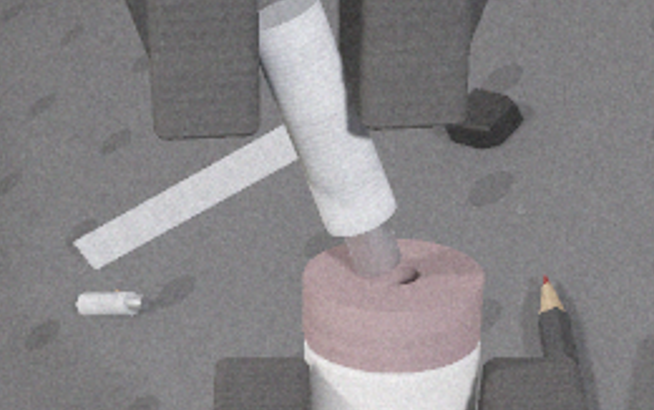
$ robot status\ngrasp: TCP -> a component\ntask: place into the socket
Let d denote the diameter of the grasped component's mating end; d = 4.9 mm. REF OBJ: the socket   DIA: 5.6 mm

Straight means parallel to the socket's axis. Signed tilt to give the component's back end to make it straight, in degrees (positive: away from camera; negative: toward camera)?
+5°
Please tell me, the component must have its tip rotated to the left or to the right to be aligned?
To the left.
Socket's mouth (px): (393, 273)
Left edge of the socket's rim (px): (366, 273)
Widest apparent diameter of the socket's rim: 53 px
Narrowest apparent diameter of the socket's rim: 21 px
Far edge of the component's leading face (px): (380, 254)
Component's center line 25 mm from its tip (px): (294, 46)
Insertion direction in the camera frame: [0.02, 0.85, 0.53]
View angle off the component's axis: 64°
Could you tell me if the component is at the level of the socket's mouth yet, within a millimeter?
Yes
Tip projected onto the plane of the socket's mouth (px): (380, 273)
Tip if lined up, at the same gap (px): (393, 264)
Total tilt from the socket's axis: 21°
